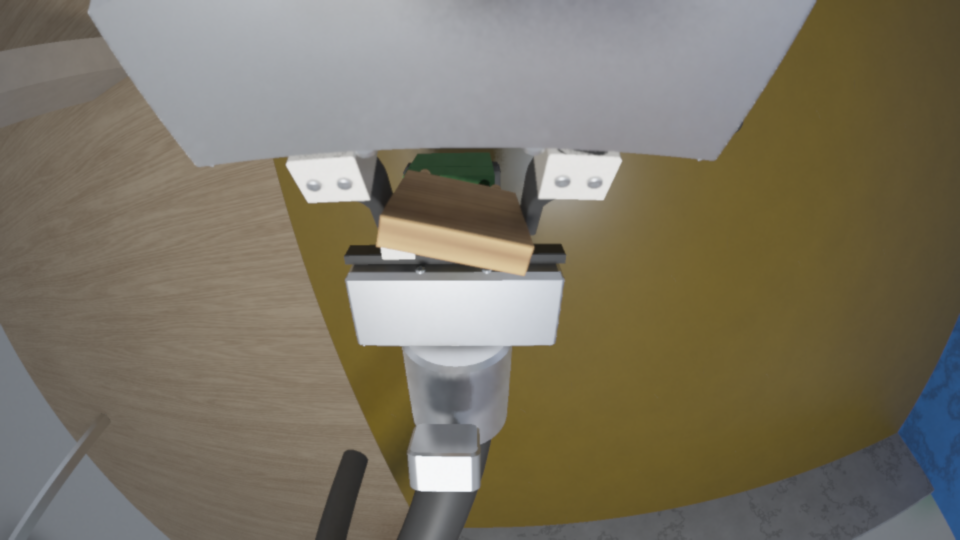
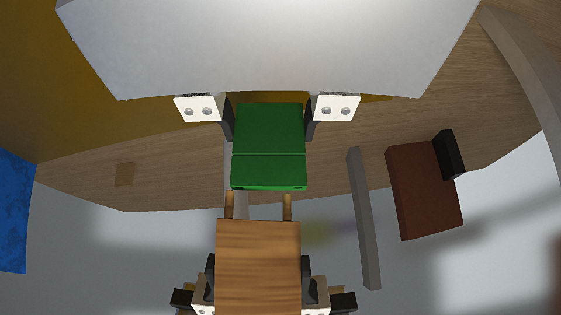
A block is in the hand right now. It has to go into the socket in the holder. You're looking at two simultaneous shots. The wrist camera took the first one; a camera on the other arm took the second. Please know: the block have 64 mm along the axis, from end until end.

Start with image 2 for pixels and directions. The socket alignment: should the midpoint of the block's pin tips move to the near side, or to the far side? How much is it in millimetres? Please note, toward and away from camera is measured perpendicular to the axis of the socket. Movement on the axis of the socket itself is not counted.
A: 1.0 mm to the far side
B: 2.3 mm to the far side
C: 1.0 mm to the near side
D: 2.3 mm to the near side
D

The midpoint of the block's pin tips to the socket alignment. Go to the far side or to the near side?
Near side

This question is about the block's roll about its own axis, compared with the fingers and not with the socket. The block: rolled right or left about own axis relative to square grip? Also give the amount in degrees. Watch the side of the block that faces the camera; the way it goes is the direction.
Right, 13.0 degrees

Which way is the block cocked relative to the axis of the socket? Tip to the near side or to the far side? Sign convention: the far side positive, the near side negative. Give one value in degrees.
0.0

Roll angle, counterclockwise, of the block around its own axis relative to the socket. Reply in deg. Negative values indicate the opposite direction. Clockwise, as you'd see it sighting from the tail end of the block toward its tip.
-13.0
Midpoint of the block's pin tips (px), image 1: (460, 181)
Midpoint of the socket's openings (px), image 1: (448, 185)
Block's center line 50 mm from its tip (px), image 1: (456, 226)
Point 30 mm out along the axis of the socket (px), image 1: (444, 209)
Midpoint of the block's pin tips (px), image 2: (258, 192)
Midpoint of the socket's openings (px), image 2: (268, 188)
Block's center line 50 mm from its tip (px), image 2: (257, 291)
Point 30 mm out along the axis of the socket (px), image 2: (267, 248)
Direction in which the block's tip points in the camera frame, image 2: [0.00, -0.92, 0.39]
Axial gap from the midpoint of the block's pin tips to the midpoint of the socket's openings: 1.5 mm
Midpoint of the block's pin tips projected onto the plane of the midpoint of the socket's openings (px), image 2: (258, 189)
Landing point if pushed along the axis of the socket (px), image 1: (460, 180)
